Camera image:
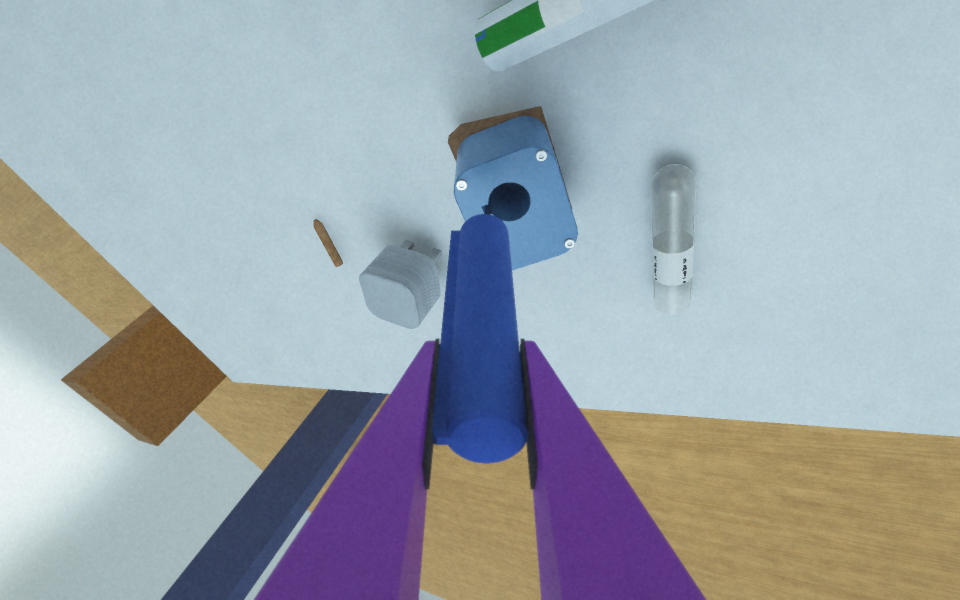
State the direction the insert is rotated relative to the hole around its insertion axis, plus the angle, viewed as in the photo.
clockwise, 21°

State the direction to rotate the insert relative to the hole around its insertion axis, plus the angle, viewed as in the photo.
counterclockwise, 21°

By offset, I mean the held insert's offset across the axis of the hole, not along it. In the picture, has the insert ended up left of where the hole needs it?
Yes

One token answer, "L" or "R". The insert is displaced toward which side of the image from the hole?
L

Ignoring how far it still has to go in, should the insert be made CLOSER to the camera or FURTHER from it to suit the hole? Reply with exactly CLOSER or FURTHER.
FURTHER

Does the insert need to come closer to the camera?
No.
